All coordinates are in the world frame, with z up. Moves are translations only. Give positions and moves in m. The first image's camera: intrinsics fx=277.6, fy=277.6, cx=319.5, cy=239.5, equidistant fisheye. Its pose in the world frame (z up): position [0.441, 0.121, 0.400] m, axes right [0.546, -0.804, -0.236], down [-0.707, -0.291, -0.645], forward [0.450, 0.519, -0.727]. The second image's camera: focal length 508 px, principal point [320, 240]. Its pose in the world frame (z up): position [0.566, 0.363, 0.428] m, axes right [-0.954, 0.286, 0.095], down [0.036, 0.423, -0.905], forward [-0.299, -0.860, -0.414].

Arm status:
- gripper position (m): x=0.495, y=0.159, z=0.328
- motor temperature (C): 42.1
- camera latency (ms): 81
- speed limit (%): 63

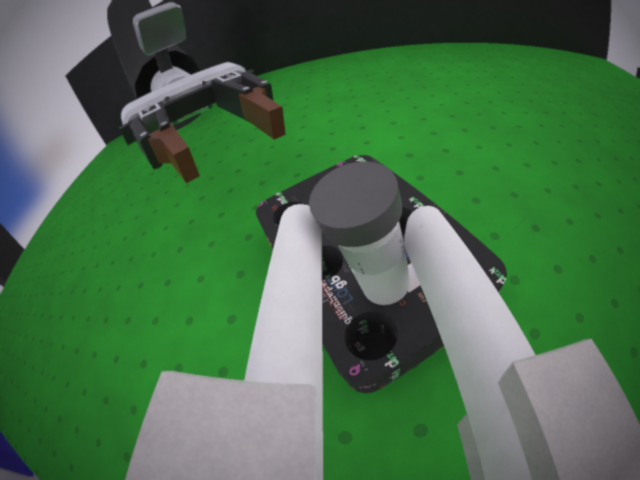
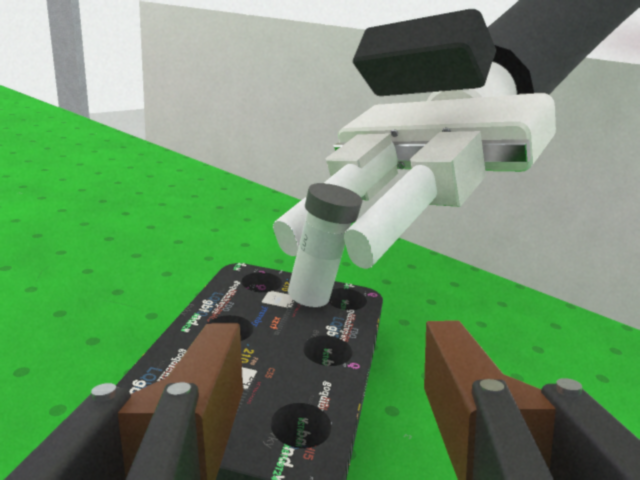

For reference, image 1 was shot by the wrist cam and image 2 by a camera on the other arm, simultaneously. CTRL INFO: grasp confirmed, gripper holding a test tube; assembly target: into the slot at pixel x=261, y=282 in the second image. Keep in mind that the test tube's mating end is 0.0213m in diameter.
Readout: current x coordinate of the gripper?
0.495 m
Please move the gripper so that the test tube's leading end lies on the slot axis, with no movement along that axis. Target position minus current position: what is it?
x=0.018, y=-0.027, z=0.000
